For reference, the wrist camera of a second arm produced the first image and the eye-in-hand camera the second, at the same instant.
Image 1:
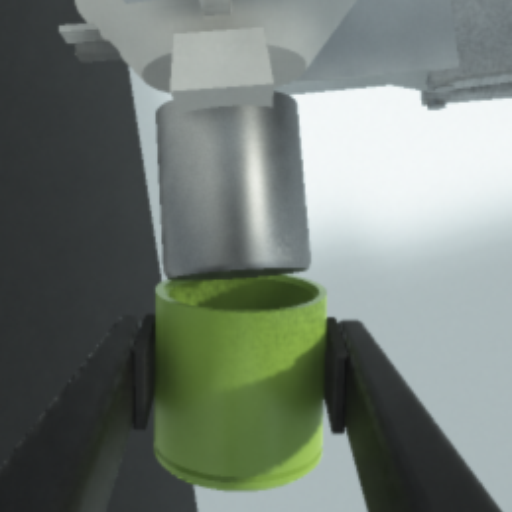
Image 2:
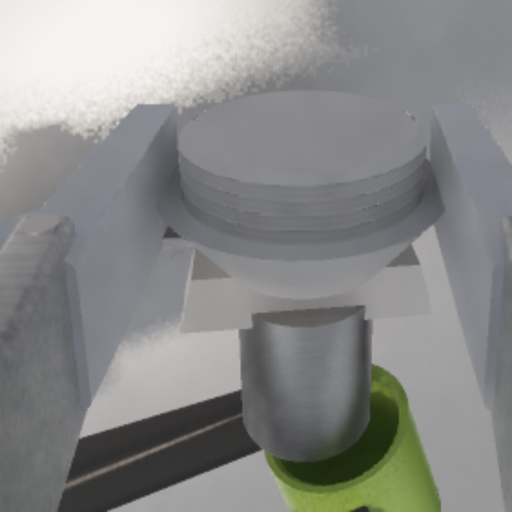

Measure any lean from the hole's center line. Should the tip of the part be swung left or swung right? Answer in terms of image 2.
It should be swung right.

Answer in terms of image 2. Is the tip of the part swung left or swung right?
It's swung left.

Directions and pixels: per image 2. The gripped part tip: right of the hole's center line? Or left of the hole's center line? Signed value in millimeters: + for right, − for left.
-4.8

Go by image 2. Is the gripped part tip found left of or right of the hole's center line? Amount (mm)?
Left, 4.8 mm

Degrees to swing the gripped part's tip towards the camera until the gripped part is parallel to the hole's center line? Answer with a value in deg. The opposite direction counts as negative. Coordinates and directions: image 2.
-2
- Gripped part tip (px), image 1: [238, 274]
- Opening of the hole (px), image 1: [241, 288]
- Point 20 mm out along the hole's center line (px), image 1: [243, 181]
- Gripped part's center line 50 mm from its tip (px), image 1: [220, 11]
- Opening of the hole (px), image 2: [335, 421]
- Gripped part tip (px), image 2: [306, 413]
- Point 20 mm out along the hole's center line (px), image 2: [308, 351]
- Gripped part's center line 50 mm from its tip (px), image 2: [304, 194]
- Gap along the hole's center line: 3.9 mm
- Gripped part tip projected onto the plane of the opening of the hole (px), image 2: [312, 426]
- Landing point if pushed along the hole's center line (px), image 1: [237, 295]

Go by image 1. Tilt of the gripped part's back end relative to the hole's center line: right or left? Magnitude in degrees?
Left, 5 degrees

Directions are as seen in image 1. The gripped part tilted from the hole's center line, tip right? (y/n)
Yes
